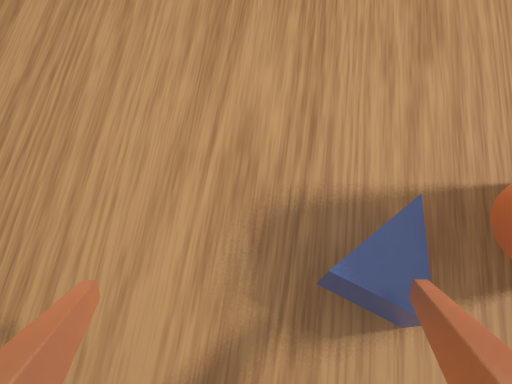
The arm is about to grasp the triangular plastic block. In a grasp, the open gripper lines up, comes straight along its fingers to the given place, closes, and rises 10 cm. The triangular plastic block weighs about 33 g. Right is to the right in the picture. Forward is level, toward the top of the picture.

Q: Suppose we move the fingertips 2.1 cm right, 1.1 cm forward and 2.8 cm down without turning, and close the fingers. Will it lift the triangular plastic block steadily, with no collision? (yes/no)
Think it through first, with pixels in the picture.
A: Open fingertips: (177, 270) and (432, 270)
Their height above the table: 2.3 cm
Way in: clear.
The fingers overlap it by 2.2 cm from their tips.
Width at the pads: 3.9 cm
Once gripped, the pads press on it head-on.
Weight: about 33 g
Center of mass: (381, 268)
The pads can hold that.
Answer: yes
